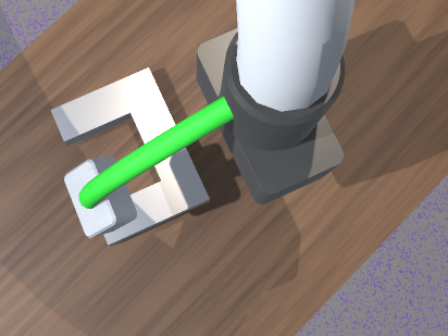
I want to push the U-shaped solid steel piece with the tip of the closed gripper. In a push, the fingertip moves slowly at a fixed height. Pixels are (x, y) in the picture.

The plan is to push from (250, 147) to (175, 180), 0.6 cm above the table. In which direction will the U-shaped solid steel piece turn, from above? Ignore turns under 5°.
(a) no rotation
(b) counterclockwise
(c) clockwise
c
